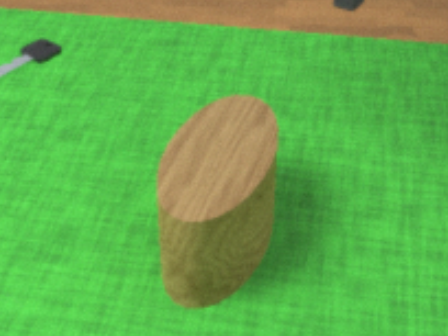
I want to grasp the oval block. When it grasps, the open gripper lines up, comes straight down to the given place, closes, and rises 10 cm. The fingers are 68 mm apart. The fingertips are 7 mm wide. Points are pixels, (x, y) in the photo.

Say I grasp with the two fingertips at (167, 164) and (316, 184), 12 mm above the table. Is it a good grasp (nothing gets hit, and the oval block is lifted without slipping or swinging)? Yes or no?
Yes
